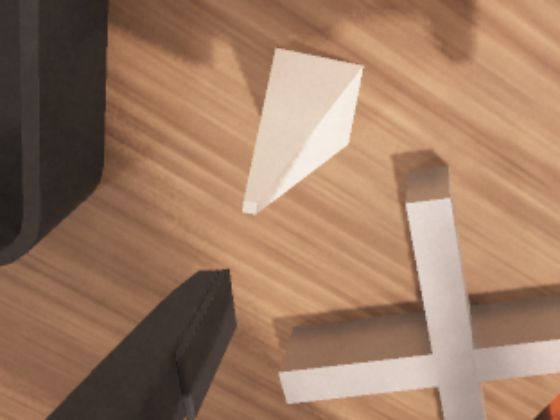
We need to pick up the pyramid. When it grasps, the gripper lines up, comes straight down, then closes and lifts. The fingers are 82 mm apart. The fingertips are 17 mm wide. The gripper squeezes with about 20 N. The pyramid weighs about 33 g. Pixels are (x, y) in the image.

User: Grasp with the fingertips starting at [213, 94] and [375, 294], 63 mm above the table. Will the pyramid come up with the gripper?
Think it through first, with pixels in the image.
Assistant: Way in: clear.
The fingers overlap it by 17 mm from their tips.
Width at the pads: 14 mm
Once gripped, the pads press on it about 15° from head-on.
Weight: about 33 g
Center of mass: [300, 119], 0 mm horizontally from the middle of where it's gripped
The pads can hold that.
Answer: Yes
